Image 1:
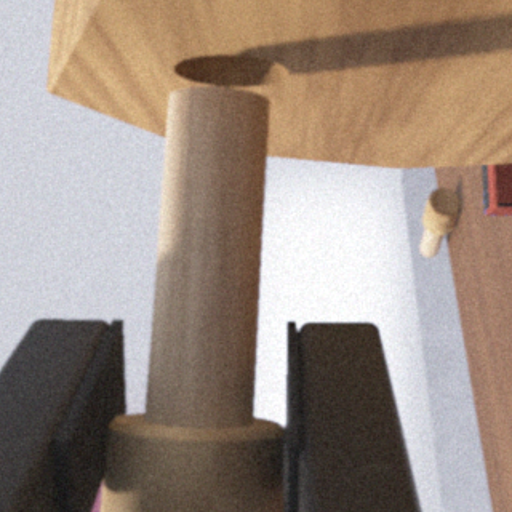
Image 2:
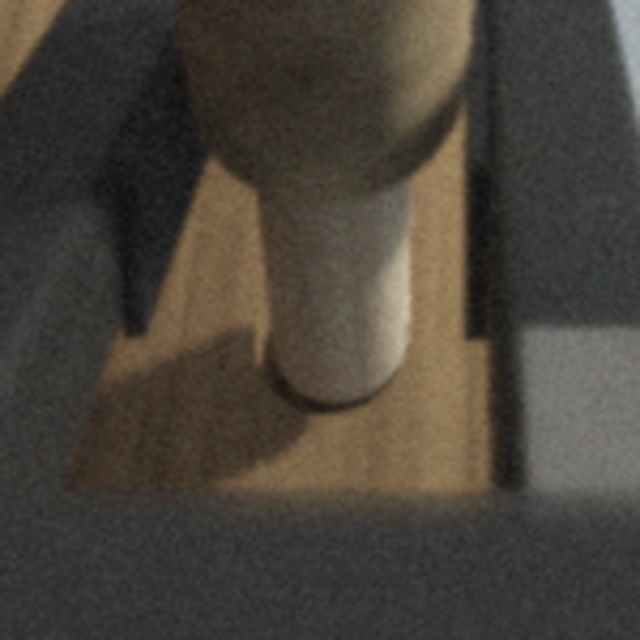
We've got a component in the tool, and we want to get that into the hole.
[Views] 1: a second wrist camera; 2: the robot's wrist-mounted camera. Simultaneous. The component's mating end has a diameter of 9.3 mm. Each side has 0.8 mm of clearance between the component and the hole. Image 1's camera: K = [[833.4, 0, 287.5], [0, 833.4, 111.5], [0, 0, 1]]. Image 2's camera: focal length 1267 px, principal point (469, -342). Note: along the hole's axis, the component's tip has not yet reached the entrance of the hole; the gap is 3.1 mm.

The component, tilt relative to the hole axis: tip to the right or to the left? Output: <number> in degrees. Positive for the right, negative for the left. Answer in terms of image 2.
-1
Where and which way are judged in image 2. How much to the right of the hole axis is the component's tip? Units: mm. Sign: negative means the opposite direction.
+1
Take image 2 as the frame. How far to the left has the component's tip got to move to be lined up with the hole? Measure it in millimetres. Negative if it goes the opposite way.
+1
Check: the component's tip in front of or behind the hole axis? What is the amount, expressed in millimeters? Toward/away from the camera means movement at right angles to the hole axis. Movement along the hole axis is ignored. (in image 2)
1 mm in front
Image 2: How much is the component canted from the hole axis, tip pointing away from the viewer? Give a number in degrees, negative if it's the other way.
0
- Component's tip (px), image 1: (219, 100)
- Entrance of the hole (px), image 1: (230, 72)
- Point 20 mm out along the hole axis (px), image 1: (223, 286)
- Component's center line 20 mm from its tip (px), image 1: (205, 321)
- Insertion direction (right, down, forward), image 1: [0.02, -0.97, 0.24]
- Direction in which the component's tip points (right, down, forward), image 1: [0.04, -0.97, 0.24]
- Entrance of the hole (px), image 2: (332, 332)
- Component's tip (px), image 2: (340, 329)
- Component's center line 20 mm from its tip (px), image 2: (333, 165)
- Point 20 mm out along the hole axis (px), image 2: (316, 173)
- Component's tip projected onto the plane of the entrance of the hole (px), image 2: (342, 351)
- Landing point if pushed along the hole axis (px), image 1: (221, 68)
